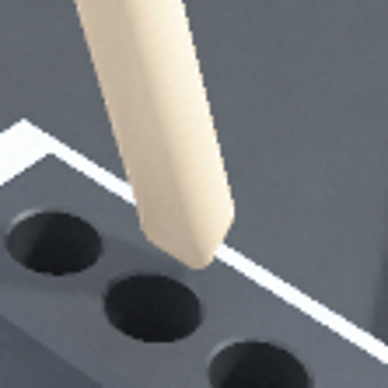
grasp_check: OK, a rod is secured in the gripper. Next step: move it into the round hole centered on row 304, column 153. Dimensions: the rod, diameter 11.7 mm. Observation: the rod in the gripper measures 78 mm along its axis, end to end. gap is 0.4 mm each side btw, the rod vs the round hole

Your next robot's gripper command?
Swing the rod's upper end 19 degrees right, pivoting on its bottom. Move the rod 0.48 cm left and 0.67 cm toward the camera. Then slide it straight in.
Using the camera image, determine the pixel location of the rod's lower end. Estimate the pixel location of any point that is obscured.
(199, 260)
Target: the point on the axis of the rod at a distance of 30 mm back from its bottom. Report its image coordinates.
(147, 68)
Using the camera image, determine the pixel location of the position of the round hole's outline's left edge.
(105, 296)
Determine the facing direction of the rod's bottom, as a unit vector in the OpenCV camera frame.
[0.27, 0.74, 0.62]
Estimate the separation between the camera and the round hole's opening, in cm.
21.0 cm
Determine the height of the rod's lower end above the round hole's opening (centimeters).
0.27 cm
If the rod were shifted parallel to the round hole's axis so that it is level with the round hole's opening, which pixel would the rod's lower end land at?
(196, 275)
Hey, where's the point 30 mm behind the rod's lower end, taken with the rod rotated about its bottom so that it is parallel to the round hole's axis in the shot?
(232, 71)
